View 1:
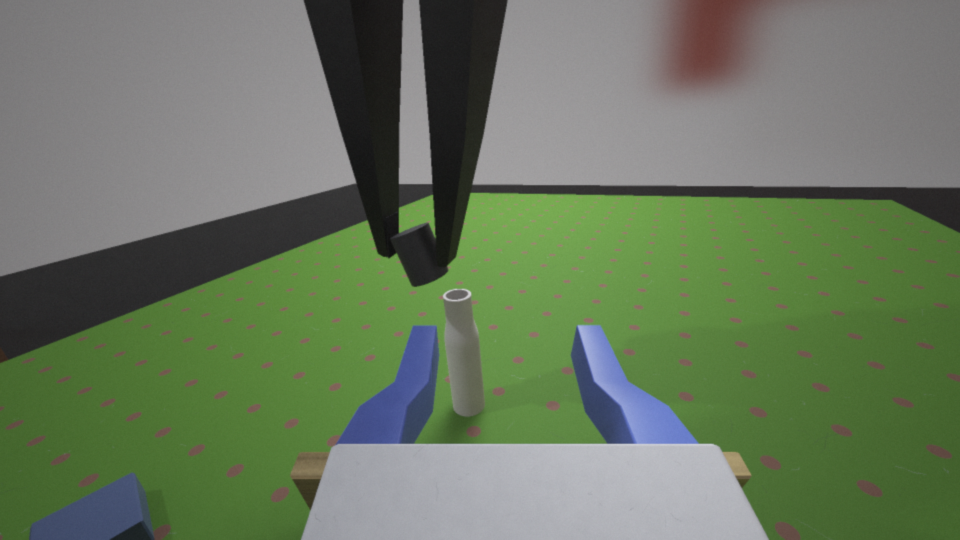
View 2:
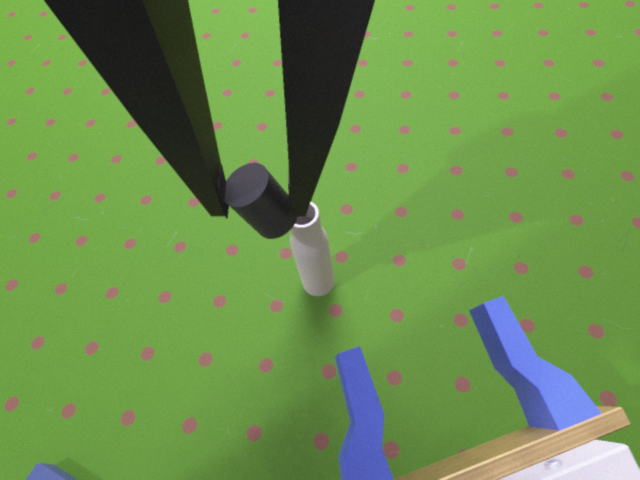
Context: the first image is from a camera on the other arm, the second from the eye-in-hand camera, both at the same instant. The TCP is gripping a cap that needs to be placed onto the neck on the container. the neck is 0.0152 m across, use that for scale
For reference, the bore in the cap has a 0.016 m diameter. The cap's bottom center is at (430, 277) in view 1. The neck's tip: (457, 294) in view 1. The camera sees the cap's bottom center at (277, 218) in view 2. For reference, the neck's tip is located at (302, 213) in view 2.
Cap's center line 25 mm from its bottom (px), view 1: (410, 232)
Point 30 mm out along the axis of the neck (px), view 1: (451, 241)
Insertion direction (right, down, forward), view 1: [0.08, 0.92, 0.38]
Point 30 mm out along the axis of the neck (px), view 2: (292, 173)
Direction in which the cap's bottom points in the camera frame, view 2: [0.40, 0.46, 0.79]
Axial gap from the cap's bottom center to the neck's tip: 14.1 mm
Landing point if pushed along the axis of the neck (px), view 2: (282, 234)
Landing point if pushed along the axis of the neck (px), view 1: (433, 302)

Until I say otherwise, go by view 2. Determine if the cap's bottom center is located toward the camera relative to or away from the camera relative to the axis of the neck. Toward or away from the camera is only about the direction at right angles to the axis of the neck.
Toward

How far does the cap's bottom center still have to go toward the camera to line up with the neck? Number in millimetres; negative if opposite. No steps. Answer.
-8.3

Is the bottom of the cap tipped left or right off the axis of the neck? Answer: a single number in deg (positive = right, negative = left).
17

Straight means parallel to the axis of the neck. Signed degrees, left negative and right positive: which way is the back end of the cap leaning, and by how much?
-17°

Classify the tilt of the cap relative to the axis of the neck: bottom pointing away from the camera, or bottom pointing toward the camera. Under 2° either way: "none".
Toward

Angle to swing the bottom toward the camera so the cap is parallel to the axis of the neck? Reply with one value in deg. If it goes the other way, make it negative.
-5

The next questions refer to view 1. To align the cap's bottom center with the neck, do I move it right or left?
Right

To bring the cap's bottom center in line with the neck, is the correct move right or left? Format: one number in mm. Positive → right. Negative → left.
12.7
